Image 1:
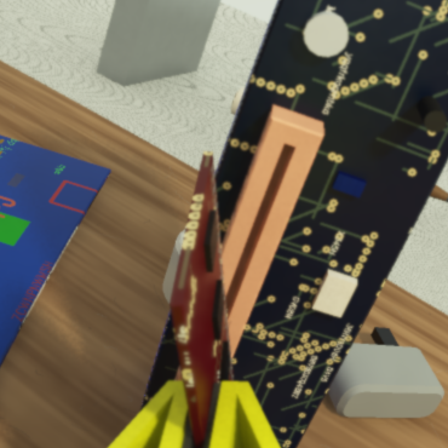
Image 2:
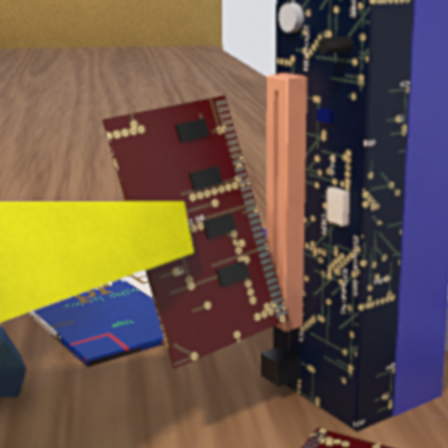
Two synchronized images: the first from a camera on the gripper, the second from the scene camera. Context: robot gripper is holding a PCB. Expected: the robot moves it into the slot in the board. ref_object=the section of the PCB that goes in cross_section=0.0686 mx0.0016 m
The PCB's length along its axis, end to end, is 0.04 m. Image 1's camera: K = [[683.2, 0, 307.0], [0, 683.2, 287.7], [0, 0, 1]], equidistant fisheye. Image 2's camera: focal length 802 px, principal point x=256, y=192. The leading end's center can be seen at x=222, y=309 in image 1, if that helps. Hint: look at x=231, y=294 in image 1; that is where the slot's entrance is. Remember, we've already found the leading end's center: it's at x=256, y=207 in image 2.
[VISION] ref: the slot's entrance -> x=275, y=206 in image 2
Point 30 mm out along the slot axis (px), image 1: x=214, y=394
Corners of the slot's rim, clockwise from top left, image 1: x=282, y=146, x=294, y=150, x=194, y=408, x=185, y=406
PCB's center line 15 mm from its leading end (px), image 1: x=216, y=363
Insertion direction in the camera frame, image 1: [0.01, -0.55, 0.83]
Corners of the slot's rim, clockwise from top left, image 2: x=274, y=92, x=278, y=93, x=276, y=313, x=272, y=310
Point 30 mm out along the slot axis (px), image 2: x=188, y=224
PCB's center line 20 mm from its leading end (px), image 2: x=200, y=225
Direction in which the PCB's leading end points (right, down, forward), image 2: [0.77, -0.23, 0.59]
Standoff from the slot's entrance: 6 mm
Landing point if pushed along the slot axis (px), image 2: x=272, y=204
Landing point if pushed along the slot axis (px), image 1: x=226, y=291

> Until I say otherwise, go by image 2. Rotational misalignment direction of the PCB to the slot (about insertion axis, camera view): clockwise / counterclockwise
counterclockwise

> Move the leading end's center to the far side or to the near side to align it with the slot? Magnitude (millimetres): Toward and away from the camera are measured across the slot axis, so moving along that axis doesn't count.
Near side, 1 mm

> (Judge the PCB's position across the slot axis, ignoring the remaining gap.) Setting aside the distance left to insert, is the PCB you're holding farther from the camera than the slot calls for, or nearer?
Farther

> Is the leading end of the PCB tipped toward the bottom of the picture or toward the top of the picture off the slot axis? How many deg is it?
Up, 5 degrees

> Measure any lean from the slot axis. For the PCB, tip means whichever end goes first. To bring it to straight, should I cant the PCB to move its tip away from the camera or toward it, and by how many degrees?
Tip toward the camera, 2°

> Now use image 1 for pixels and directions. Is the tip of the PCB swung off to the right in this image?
No.
